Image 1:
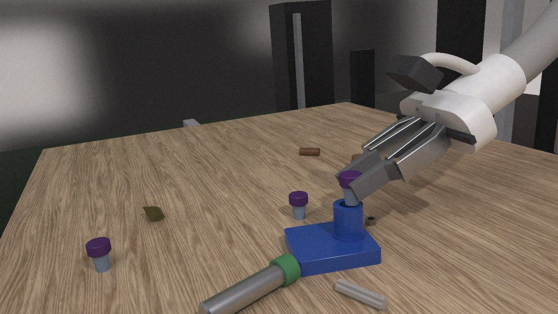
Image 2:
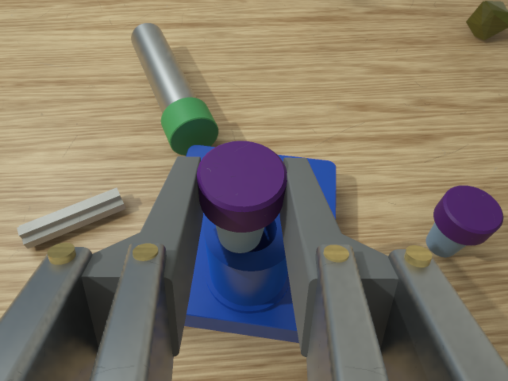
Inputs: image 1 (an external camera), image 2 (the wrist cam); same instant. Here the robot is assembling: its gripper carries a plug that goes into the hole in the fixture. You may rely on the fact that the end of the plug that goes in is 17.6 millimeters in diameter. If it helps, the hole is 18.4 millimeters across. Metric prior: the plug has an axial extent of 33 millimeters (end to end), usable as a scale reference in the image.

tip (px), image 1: [352, 203]
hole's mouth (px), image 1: [347, 204]
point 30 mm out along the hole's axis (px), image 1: [347, 177]
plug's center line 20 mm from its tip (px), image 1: [351, 185]
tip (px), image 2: [239, 233]
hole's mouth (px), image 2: [250, 227]
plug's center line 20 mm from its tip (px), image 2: [241, 199]
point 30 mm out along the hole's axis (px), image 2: [252, 175]
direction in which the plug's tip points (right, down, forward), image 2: [-0.04, 0.59, 0.80]
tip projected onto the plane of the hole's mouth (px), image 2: [239, 235]
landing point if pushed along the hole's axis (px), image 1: [352, 204]
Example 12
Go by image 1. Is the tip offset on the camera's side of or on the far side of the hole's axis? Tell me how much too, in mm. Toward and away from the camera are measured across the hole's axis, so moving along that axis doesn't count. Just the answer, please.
1.8 mm to the camera's side
